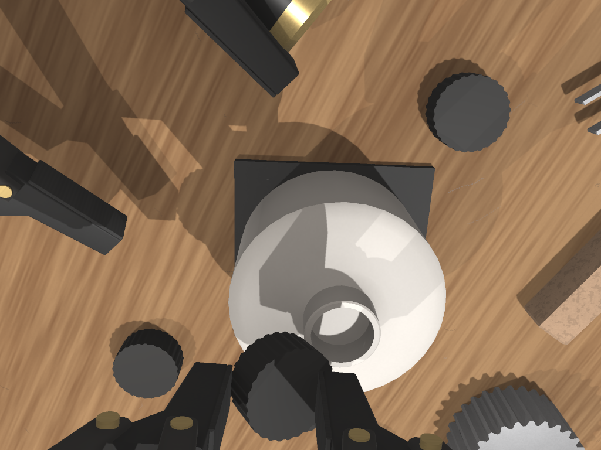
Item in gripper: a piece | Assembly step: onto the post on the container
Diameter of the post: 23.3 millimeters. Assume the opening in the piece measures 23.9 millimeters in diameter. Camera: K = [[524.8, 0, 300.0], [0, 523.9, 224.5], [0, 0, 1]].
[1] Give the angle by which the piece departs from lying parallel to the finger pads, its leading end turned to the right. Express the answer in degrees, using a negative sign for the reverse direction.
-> -29
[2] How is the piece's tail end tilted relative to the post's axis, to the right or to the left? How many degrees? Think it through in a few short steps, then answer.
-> Leading end at [273, 375]
10 mm back along its center line: [289, 391]
If it were straight, that would be at [271, 397]
The difference has a component of 17.2 px to the right
At about 3.62 px/mm, that's 17.2 / 3.62 = 4.8 mm
Its tail end leans asin(4.8 / 10) = 29° that way, so its leading end points to the left
=> Right, 29 degrees
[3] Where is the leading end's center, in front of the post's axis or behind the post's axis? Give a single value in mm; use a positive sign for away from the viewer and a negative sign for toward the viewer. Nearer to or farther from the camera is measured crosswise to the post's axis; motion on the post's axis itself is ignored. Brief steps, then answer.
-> Leading end at [273, 375], post at [342, 335]
Gap along the axis ≈ 6.8 mm
Pushed straight on, it lands at [273, 362]
Its miss has a component of 22.9 px away from the viewer
Scale that way ≈ 2.83 px/mm
Offset = 22.9 / 2.83 = 8.1 mm
=> 8.1
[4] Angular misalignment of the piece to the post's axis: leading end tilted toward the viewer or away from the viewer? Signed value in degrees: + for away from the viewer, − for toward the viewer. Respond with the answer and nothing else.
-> 4
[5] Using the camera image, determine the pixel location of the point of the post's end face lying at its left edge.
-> [305, 337]
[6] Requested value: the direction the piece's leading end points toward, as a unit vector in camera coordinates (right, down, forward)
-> [-0.49, -0.21, 0.85]
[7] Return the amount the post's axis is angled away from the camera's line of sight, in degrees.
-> 32 degrees
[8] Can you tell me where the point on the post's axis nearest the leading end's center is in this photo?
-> [344, 348]
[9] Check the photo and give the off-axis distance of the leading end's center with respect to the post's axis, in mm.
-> 22.7 mm
